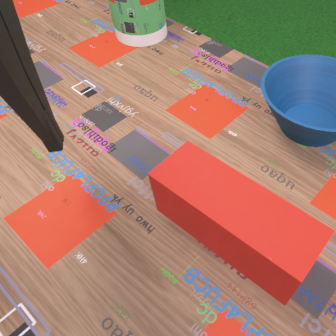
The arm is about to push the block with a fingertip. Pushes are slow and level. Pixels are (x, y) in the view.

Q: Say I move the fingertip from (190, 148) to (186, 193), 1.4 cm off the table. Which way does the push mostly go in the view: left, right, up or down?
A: down

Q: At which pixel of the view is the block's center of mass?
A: (233, 218)

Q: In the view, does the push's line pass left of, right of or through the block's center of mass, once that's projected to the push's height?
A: Left of it

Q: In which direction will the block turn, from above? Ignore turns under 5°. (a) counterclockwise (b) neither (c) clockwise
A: a
